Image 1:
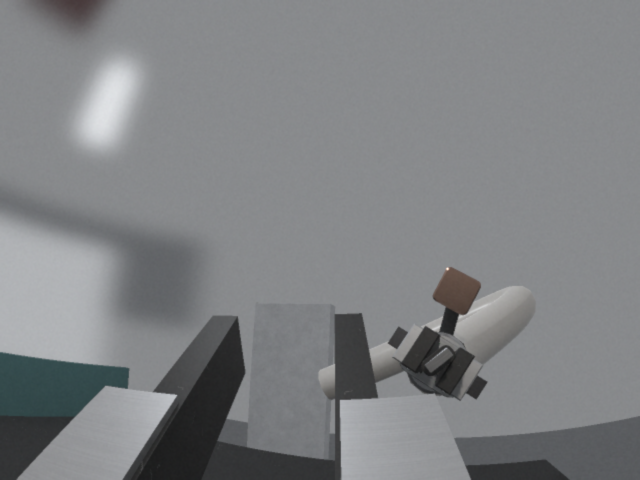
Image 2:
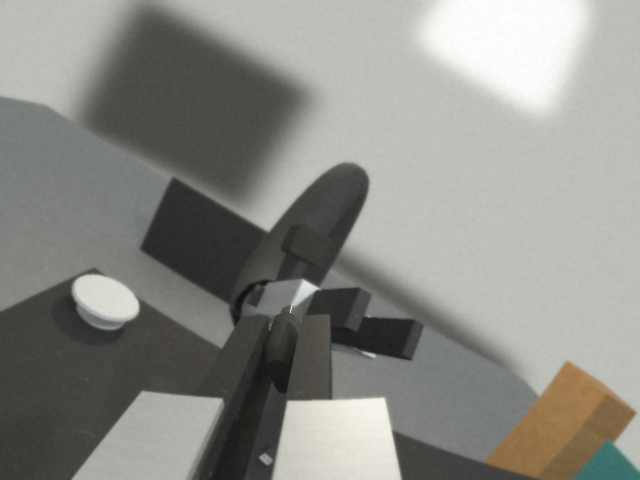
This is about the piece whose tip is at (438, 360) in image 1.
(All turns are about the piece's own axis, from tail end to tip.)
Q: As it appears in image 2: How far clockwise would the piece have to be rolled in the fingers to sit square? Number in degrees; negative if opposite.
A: 19
